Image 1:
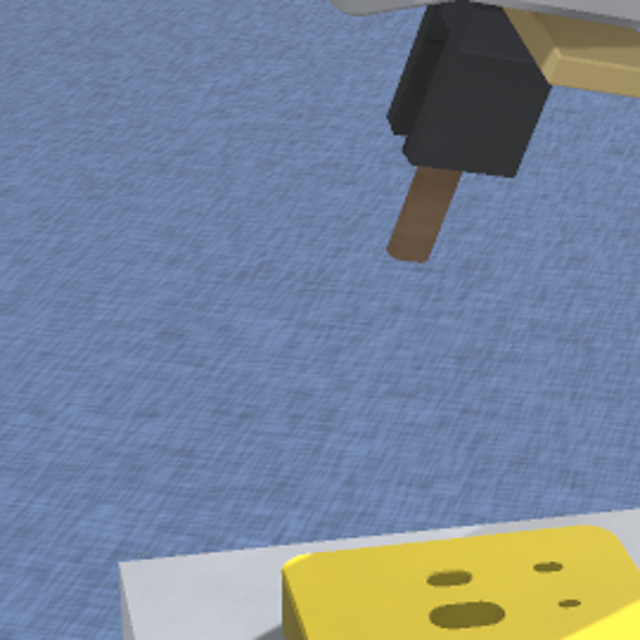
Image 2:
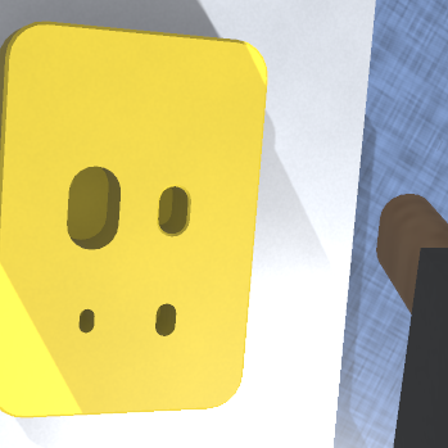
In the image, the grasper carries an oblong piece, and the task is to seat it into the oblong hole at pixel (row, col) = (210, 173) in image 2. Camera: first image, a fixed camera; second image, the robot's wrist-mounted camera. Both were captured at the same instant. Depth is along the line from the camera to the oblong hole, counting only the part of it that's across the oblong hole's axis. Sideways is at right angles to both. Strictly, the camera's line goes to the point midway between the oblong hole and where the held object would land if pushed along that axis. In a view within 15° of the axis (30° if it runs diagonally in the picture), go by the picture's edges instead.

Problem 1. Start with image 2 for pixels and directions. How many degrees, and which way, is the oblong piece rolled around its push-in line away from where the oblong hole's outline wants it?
6° counterclockwise.
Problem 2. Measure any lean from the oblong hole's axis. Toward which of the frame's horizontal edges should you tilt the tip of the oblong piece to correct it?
Toward the bottom edge
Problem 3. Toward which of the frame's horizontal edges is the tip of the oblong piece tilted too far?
Toward the top edge
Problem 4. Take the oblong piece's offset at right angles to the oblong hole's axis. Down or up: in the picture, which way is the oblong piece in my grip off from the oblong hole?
up
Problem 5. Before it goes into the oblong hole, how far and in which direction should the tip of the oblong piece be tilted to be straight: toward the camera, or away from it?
9° toward the camera
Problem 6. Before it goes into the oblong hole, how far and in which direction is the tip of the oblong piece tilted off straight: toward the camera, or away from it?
9° away from the camera
